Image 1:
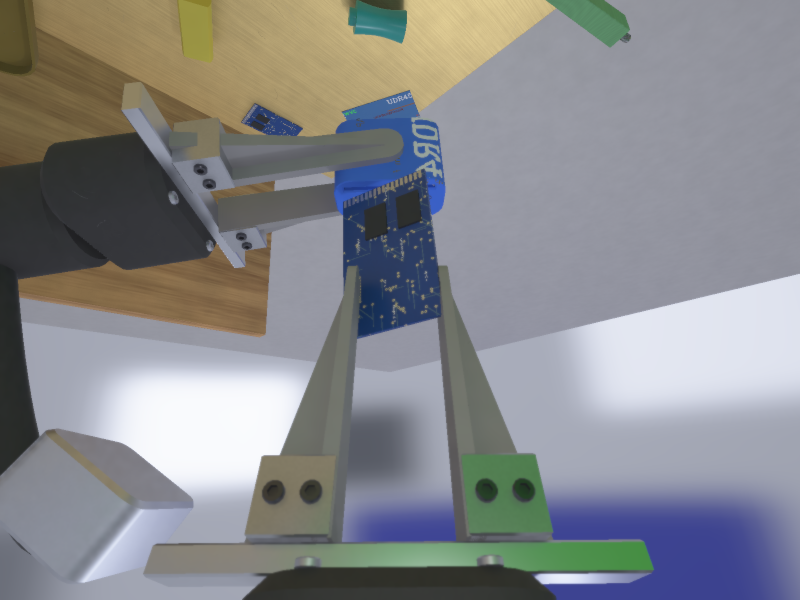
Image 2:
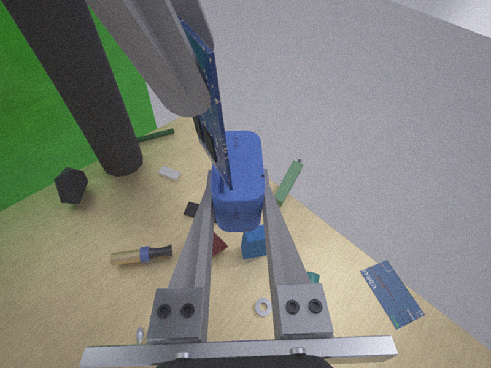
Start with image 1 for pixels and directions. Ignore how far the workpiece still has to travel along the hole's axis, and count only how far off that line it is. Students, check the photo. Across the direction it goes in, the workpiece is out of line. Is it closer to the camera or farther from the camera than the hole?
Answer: Closer
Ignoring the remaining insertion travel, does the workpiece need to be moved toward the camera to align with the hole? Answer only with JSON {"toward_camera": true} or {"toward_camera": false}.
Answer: {"toward_camera": false}
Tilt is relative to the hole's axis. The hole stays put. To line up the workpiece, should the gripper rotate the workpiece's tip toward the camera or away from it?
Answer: Rotate the tip 3° toward the camera.
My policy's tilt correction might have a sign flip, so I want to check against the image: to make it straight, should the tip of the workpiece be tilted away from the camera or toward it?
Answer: The tip should be tilted toward the camera.
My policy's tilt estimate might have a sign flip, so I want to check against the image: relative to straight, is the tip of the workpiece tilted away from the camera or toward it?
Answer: The tip is tilted away from the camera.
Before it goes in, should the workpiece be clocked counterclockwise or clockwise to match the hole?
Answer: clockwise
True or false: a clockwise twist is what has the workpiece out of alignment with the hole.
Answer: False
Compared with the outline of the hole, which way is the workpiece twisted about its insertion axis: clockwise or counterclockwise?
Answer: It's twisted counterclockwise.
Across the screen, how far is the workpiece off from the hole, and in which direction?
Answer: 2.8 mm to the left
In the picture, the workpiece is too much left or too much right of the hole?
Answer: Too much left
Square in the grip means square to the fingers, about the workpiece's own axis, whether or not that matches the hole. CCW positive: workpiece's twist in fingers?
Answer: +27°
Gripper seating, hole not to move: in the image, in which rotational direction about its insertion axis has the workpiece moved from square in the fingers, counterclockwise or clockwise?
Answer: Counterclockwise
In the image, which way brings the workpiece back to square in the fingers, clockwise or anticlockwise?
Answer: clockwise
